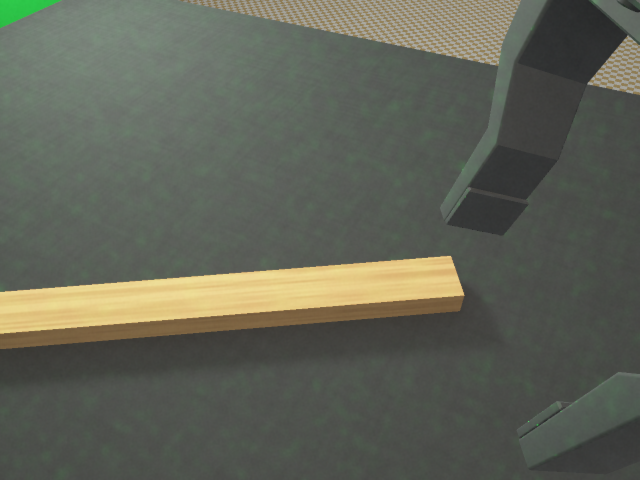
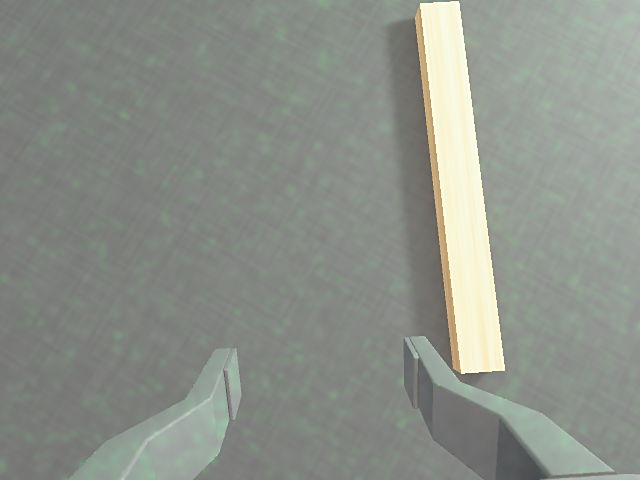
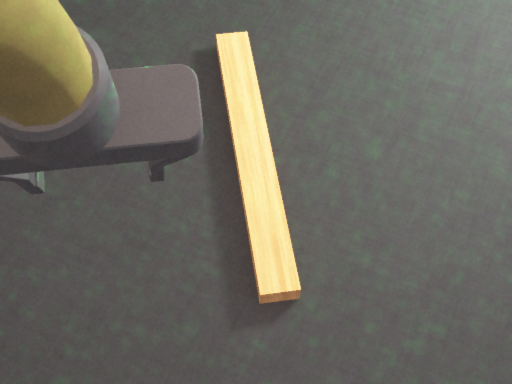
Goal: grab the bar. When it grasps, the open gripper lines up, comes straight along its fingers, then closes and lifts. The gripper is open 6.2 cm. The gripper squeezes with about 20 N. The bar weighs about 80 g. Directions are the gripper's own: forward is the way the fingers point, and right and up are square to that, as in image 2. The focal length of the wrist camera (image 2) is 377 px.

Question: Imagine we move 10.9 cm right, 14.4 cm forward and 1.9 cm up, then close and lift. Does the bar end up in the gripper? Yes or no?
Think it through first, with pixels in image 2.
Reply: Open fingertips: (418, 229) and (501, 224)
Their height above the table: 0.9 cm
Way in: clear.
The fingers overlap it by 1.0 cm from their tips.
Width at the pads: 3.0 cm
Once gripped, the pads press on it head-on.
Weight: about 80 g
Center of mass: (456, 178)
The pads can hold that.
Answer: Yes

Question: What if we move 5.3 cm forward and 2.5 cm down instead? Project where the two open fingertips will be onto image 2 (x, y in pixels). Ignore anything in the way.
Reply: (262, 358) and (379, 351)

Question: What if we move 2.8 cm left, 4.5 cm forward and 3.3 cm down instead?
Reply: (205, 383) and (327, 375)

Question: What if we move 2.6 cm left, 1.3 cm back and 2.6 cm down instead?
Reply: (167, 463) and (340, 451)

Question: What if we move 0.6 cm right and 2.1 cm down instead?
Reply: (260, 418) and (419, 407)
